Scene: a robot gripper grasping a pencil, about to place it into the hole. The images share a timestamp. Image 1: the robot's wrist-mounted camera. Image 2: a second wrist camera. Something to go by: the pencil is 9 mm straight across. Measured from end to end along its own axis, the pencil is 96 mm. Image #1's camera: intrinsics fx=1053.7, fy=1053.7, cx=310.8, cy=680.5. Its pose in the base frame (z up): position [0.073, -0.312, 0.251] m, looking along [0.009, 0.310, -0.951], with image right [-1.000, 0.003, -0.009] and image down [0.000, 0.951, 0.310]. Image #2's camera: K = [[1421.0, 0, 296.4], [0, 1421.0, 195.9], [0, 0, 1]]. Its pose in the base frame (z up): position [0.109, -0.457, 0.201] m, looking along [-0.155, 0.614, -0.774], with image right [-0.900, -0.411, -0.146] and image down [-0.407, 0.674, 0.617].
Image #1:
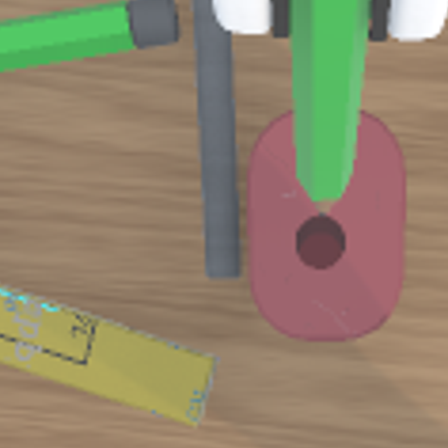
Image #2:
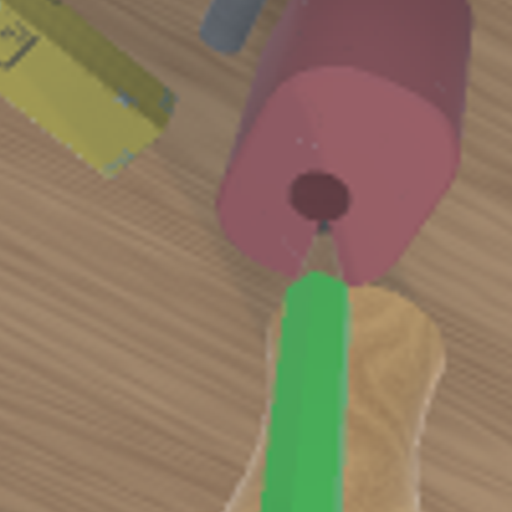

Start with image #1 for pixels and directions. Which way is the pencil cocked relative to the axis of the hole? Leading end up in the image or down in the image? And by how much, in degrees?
down, 11°
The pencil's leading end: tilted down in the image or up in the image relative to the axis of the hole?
down
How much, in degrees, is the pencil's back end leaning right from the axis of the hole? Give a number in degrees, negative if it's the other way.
0
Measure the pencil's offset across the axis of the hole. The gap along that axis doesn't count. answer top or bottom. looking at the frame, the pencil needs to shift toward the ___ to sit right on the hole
bottom
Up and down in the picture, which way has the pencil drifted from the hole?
Up
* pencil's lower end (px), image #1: (323, 214)
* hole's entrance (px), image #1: (320, 242)
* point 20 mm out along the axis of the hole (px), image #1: (320, 232)
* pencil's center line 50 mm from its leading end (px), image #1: (327, 93)
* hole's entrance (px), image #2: (319, 197)
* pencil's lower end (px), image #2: (324, 222)
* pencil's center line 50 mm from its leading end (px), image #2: (306, 446)
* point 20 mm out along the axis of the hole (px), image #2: (300, 286)
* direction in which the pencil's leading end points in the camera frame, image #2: [0.06, -0.48, 0.88]
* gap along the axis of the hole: 9.7 mm
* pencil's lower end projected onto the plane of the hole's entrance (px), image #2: (333, 180)
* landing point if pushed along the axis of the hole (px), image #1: (323, 220)
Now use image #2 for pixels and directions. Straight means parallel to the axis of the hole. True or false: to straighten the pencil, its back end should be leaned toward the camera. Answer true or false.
false
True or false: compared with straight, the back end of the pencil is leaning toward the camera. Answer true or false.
true
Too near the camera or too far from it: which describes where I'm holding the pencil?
Too near the camera.
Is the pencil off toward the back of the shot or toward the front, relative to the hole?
Toward the front
